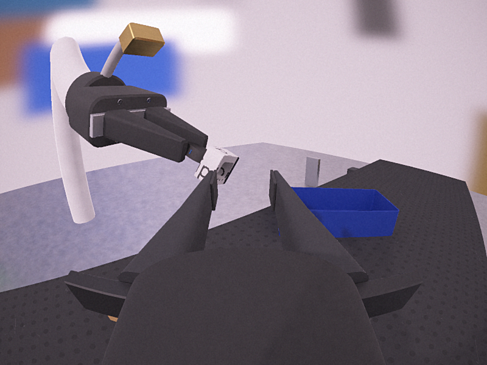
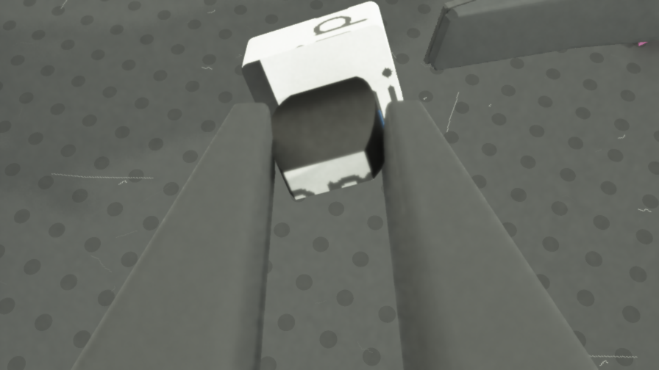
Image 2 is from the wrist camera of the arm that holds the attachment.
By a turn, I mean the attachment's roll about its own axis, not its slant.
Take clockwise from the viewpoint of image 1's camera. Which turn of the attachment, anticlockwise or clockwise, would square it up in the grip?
anticlockwise

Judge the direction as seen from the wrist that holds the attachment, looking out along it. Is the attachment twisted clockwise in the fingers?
no
